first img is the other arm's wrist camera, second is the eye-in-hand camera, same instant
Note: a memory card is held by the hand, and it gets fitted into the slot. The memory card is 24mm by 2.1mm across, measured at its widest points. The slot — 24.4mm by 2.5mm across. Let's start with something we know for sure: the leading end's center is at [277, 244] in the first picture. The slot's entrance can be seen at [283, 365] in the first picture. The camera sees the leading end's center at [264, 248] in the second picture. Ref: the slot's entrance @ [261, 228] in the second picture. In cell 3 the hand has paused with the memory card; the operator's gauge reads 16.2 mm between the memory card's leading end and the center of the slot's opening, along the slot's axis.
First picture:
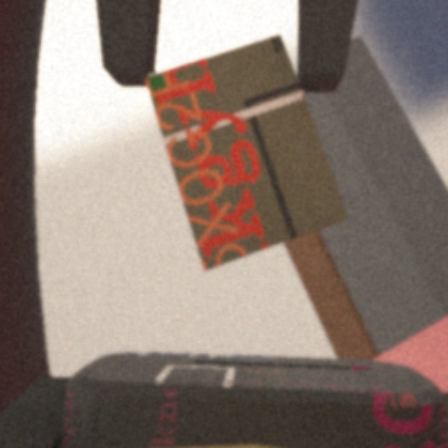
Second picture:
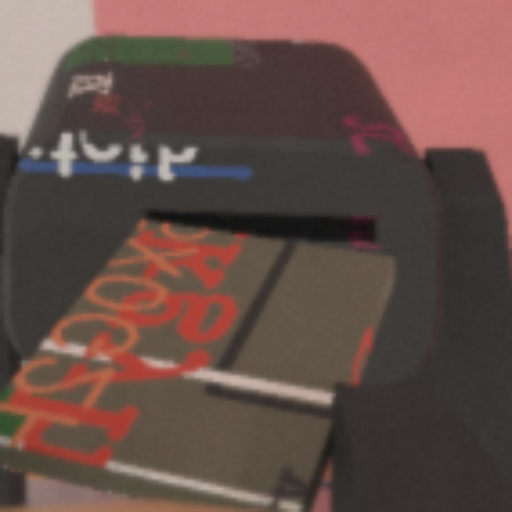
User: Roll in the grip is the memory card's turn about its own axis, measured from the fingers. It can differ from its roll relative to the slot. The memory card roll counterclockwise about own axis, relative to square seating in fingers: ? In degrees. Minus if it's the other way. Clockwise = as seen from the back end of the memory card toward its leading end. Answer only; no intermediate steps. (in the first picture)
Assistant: 5

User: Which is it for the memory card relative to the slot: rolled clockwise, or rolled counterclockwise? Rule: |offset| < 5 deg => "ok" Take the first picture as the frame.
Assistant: ok

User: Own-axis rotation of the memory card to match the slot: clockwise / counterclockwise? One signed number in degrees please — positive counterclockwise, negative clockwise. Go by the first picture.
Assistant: -3

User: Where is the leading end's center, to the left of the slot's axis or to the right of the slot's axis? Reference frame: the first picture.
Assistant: Left

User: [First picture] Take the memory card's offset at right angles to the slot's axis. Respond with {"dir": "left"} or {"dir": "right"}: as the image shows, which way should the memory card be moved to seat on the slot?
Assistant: {"dir": "right"}

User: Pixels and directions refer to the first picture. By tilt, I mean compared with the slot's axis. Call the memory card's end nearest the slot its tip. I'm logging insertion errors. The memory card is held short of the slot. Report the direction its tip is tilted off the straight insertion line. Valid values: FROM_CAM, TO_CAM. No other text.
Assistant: FROM_CAM

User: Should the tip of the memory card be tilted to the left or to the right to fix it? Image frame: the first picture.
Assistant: The tip should be tilted to the left.

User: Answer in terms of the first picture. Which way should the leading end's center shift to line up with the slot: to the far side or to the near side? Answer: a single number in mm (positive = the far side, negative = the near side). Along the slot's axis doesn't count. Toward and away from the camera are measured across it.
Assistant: -4.5

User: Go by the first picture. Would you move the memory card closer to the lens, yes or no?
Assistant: Yes
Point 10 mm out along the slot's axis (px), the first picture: [284, 288]
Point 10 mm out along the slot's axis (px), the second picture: [268, 269]
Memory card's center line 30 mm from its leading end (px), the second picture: [137, 464]
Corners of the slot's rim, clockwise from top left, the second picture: [145, 212], [377, 220], [376, 244], [144, 237]
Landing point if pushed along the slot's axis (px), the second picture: [253, 184]
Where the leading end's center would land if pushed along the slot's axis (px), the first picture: [275, 359]

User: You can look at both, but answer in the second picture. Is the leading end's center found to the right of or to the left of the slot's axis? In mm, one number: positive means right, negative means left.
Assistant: 0.0
